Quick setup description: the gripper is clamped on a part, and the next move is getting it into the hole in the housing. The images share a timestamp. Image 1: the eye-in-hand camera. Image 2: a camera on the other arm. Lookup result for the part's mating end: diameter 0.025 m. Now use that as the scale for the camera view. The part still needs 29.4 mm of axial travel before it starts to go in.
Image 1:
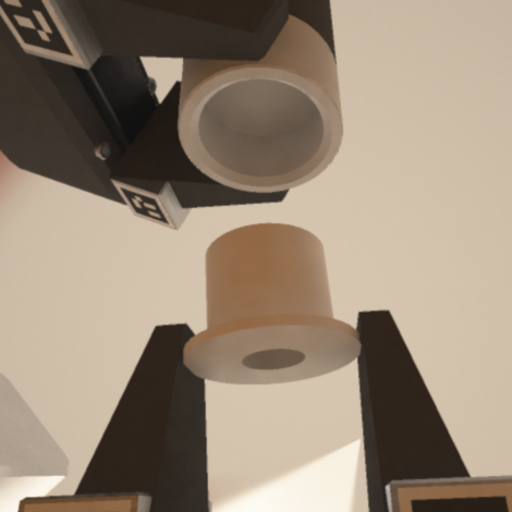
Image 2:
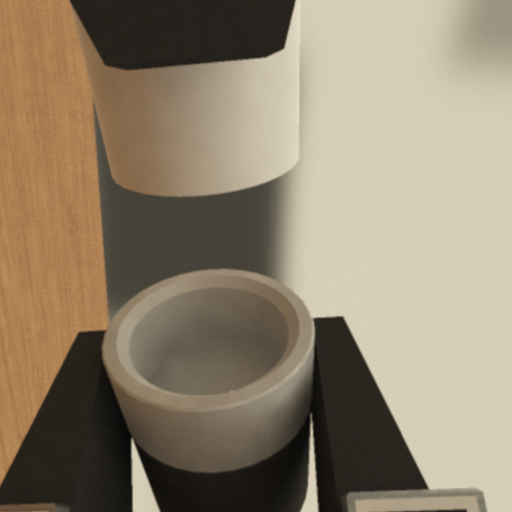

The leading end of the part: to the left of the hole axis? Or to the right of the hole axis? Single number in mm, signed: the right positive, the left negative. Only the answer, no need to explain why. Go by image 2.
+3.2

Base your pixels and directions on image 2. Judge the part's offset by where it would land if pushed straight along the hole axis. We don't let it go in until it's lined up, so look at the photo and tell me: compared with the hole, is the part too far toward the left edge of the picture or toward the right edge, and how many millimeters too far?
Toward the right edge, 3.2 mm

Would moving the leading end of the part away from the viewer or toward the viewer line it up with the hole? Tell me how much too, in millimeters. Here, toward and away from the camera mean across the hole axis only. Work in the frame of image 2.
away, 0.4 mm

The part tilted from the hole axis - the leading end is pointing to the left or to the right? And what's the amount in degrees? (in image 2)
left, 1 degree

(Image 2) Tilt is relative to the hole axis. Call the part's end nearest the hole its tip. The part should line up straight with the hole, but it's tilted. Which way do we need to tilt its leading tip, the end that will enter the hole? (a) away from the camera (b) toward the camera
a

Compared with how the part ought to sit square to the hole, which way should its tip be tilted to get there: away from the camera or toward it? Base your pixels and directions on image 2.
Away from the camera
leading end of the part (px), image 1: (265, 258)
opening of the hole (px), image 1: (261, 139)
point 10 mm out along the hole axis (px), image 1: (262, 174)
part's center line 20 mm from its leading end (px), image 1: (272, 347)
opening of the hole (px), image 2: (207, 327)
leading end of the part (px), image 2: (205, 159)
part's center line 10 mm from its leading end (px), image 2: (195, 75)
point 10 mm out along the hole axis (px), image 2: (200, 280)
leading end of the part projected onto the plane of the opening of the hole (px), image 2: (225, 326)
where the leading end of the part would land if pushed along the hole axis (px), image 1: (263, 150)

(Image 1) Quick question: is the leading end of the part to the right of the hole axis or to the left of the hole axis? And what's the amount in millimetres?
right, 0.4 mm

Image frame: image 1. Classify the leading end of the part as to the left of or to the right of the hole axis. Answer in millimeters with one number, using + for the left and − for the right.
-0.4
